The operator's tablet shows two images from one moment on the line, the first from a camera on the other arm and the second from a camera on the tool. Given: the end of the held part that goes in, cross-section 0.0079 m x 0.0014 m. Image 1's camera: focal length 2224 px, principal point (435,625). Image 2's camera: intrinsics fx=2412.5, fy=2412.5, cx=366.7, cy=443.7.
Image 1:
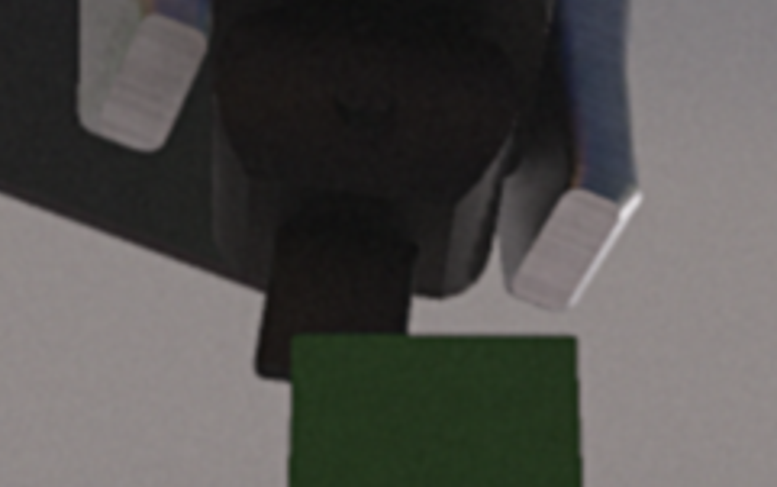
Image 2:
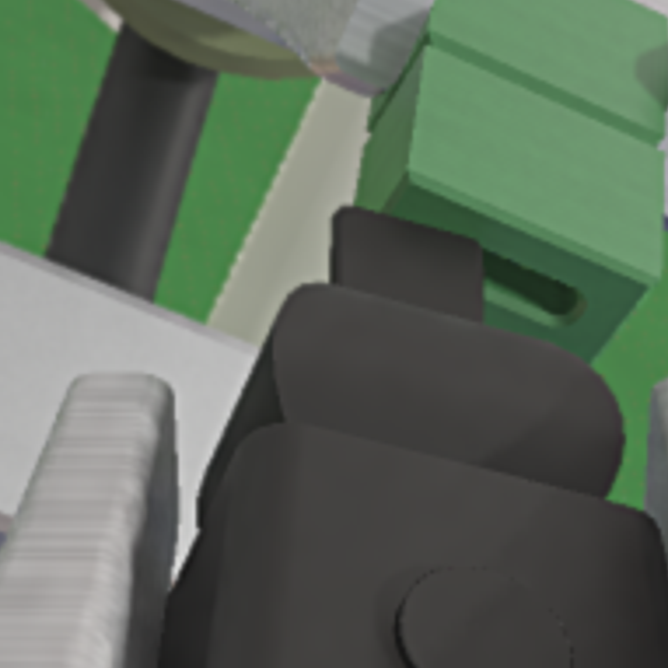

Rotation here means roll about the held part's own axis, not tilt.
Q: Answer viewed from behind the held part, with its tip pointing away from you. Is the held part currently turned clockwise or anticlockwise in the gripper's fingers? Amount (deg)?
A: clockwise, 20.2°
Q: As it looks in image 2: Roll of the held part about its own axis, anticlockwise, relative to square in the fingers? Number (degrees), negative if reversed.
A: -20.2
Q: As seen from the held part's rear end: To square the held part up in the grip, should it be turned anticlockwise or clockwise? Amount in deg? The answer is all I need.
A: anticlockwise, 20.2°
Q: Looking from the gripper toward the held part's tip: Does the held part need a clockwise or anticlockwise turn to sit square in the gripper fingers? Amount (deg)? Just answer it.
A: anticlockwise, 20.2°
